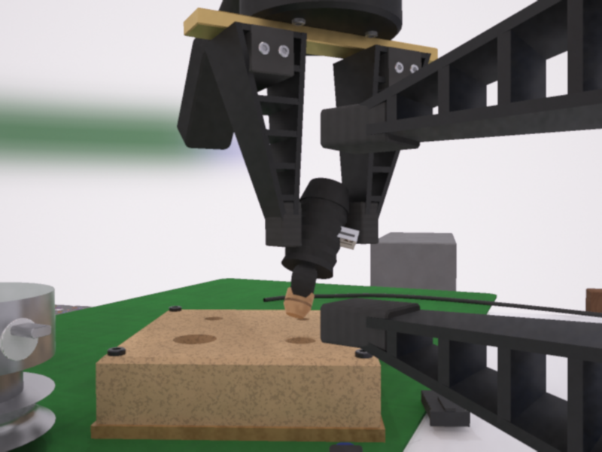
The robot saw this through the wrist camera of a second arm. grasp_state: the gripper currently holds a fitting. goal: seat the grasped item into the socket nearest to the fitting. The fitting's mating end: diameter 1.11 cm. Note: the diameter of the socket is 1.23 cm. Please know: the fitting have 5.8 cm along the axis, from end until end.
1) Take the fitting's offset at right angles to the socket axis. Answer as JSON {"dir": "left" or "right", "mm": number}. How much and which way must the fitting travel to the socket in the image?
{"dir": "right", "mm": 2.3}
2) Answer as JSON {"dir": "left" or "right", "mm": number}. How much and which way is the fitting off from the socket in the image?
{"dir": "left", "mm": 2.3}
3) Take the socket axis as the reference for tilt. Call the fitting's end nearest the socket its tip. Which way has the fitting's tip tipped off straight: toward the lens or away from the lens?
Toward the lens, by 23°.
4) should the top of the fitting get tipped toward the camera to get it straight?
yes
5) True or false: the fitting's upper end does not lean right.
false
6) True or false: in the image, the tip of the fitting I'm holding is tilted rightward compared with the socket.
False
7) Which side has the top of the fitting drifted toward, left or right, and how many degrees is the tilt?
Right, 15°
